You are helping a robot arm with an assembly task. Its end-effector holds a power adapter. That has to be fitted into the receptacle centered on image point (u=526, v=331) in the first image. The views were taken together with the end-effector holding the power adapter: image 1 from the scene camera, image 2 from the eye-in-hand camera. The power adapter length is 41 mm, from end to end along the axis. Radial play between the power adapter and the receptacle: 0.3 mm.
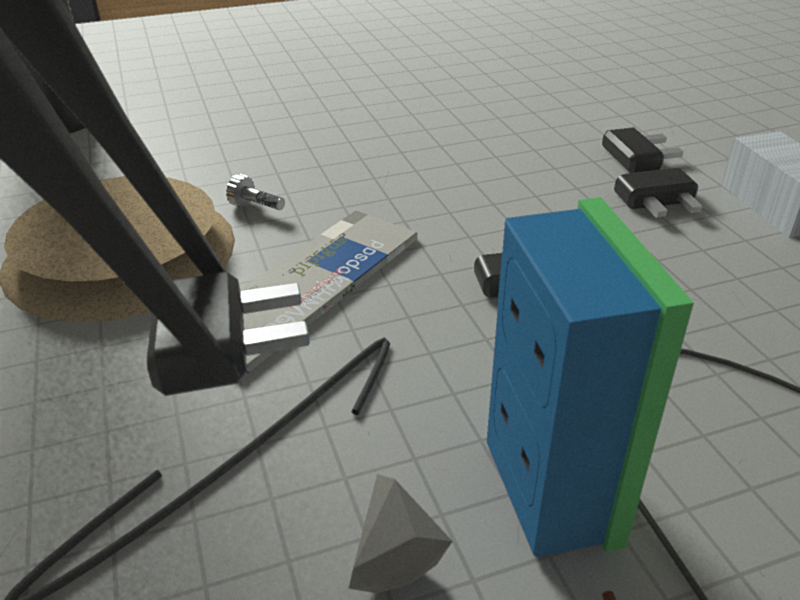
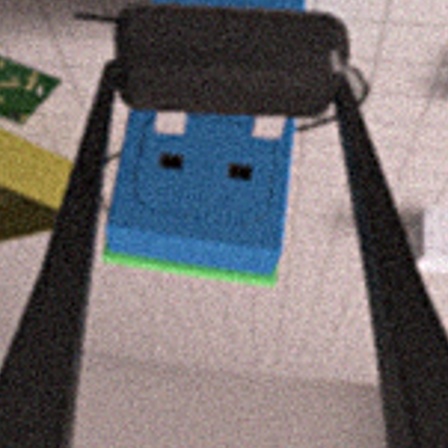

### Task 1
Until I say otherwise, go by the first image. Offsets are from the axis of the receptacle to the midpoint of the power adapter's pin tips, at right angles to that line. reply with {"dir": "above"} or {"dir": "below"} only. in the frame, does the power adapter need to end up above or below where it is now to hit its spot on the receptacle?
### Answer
{"dir": "below"}
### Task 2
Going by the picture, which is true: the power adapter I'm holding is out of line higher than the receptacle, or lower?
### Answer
higher
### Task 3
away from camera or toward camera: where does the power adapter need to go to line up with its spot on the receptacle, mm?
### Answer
away from camera, 10.4 mm
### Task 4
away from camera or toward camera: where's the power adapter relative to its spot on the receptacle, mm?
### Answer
toward camera, 10.4 mm
